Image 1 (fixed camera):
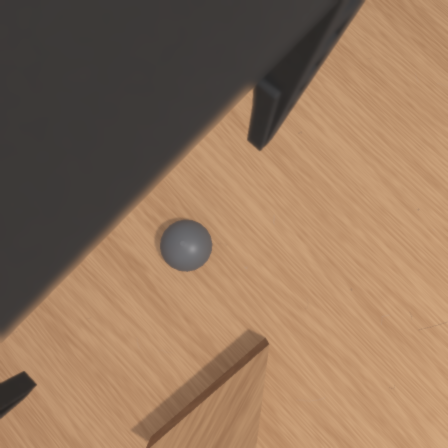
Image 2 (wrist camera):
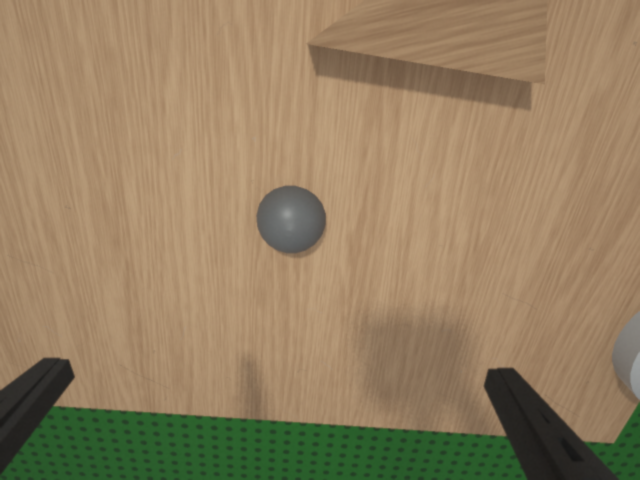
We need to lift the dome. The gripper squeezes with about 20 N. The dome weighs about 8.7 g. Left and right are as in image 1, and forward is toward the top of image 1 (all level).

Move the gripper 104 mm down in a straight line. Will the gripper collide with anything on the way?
No
